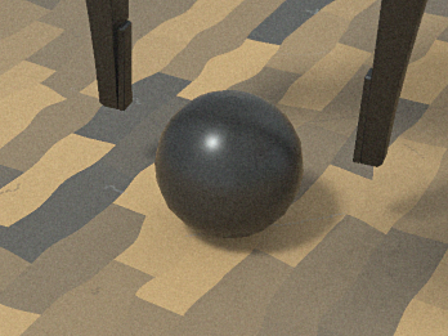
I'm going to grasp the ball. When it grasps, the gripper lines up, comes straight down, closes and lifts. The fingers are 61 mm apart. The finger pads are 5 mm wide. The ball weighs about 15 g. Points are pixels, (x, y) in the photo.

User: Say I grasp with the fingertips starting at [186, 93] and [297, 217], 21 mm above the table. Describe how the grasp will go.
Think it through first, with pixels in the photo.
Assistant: Way in: clear.
The fingers overlap it by 16 mm from their tips.
Width at the pads: 35 mm
Once gripped, the pads press on it about 10° from head-on.
Weight: about 15 g
Center of mass: [228, 164], 3 mm horizontally from the middle of where it's gripped
The pads can hold that.
Answer: It's held firmly, and lifts cleanly.
